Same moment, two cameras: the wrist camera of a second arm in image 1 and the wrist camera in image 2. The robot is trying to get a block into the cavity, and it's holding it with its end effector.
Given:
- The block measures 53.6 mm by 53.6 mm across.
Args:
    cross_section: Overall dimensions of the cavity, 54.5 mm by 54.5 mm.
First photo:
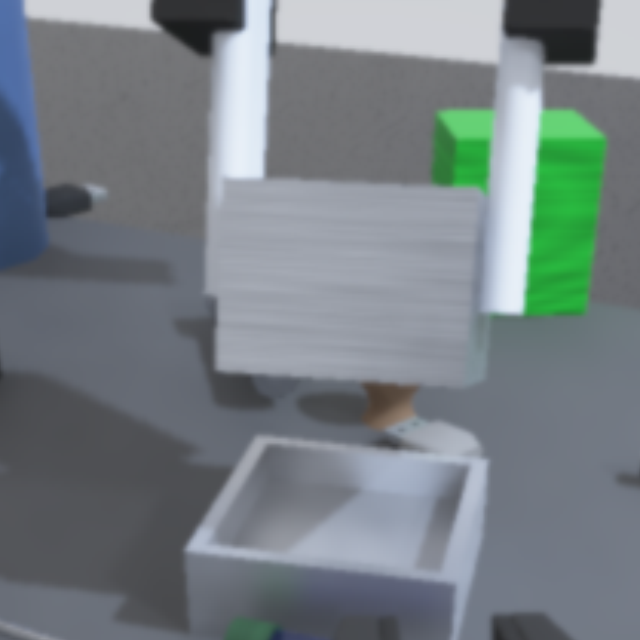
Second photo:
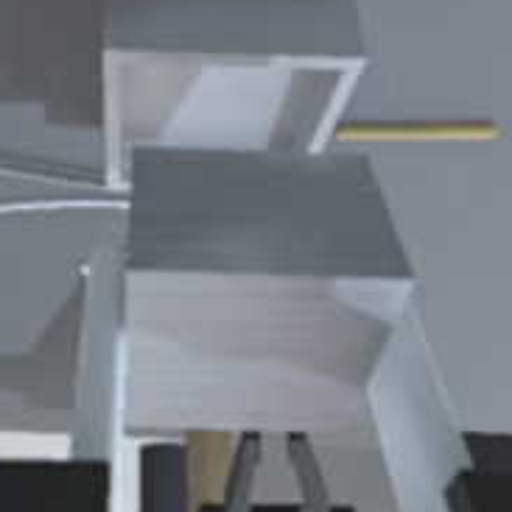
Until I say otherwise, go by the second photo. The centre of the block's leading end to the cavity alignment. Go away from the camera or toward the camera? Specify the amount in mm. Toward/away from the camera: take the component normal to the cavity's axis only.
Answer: Away, 0.7 mm
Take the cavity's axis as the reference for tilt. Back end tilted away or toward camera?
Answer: toward
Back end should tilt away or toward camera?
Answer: away
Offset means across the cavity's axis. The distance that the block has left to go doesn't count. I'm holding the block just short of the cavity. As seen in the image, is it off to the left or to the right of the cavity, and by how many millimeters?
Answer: To the right, 2.7 mm
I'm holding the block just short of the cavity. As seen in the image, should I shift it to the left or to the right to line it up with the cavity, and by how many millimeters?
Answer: To the left, 2.7 mm
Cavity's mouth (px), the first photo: (346, 502)
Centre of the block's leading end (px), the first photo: (359, 375)
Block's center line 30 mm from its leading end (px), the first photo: (368, 241)
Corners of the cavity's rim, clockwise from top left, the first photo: (267, 443), (471, 464), (440, 572), (206, 544)
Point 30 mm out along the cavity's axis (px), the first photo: (348, 388)
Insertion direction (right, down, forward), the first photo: [-0.02, 0.84, 0.54]
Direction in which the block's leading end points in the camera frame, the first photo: [-0.06, 0.97, 0.21]
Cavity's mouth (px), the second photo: (218, 133)
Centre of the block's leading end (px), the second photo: (234, 236)
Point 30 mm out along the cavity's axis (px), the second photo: (223, 228)
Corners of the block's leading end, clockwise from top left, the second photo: (131, 145), (366, 154), (316, 308), (128, 302)
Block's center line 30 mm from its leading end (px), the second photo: (246, 327)
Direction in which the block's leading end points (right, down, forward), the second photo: [0.00, -0.69, 0.72]
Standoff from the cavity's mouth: 32.9 mm
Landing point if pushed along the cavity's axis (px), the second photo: (227, 131)
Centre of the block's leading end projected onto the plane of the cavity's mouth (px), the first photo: (357, 501)
